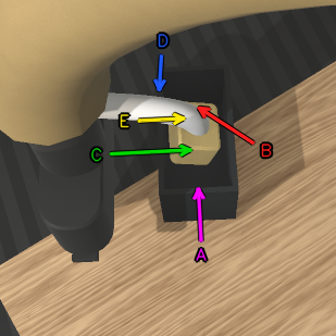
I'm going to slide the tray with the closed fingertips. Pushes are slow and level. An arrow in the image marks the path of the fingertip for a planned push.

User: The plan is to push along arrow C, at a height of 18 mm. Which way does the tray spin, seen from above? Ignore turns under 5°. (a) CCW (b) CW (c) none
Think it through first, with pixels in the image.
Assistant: The push goes from [111, 153] to [189, 149].
In the image, it goes mostly right.
The center of mass is at [196, 146].
The push's line passes through the center of mass.
Pushing right, through the center of mass, slides it with almost no turn.
Answer: c
